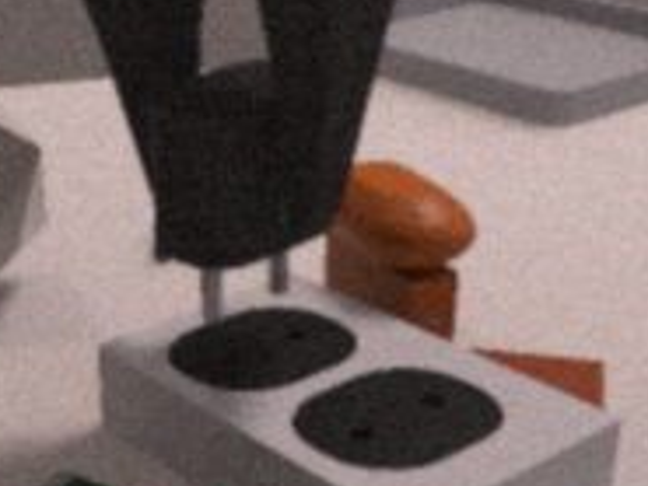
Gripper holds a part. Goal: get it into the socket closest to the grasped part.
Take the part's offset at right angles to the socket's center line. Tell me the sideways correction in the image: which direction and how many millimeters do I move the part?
Right, 3 mm

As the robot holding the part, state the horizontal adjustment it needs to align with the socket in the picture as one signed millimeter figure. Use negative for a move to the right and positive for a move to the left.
-3 mm

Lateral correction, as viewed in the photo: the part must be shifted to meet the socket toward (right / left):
Right

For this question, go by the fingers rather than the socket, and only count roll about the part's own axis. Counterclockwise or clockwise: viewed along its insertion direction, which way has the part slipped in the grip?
It has slipped clockwise in the grip.

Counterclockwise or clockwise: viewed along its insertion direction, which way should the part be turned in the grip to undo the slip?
It should be turned counterclockwise in the grip.
